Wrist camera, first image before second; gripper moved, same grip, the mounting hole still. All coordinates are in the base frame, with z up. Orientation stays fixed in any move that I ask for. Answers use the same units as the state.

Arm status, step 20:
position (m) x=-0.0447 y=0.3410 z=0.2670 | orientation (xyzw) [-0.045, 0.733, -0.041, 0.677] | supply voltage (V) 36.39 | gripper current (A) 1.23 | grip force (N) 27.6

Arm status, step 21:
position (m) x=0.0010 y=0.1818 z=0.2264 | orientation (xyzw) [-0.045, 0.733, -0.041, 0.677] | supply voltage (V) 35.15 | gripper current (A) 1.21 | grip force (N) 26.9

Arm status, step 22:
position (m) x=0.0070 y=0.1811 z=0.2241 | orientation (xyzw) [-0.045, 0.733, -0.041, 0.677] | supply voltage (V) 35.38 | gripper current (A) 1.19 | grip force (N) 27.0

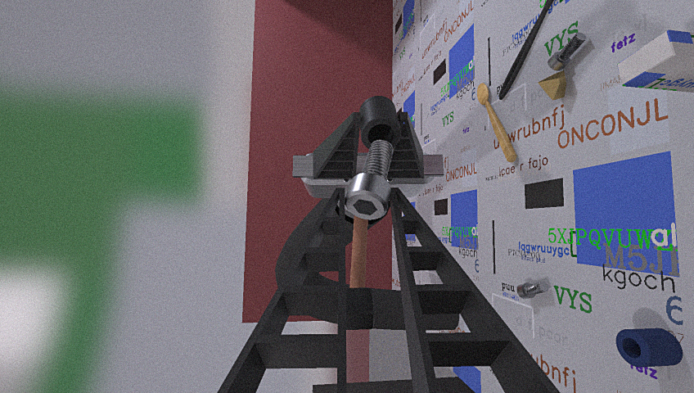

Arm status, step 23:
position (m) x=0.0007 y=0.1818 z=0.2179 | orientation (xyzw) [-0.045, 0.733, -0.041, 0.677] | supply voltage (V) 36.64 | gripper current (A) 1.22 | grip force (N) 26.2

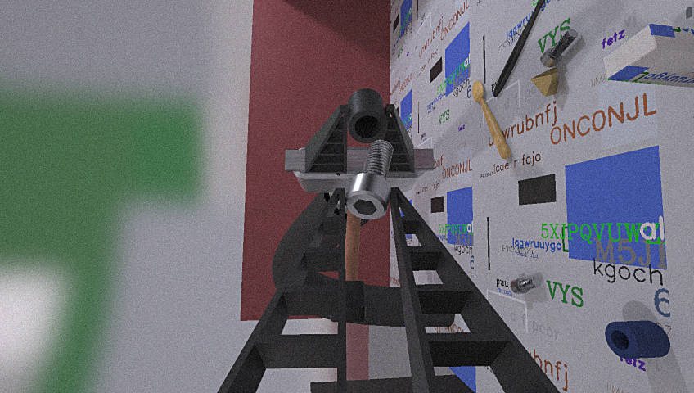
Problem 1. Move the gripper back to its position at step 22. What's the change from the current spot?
x=0.0063 y=-0.0007 z=0.0062

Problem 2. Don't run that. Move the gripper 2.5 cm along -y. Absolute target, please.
x=0.0007 y=0.1568 z=0.2179
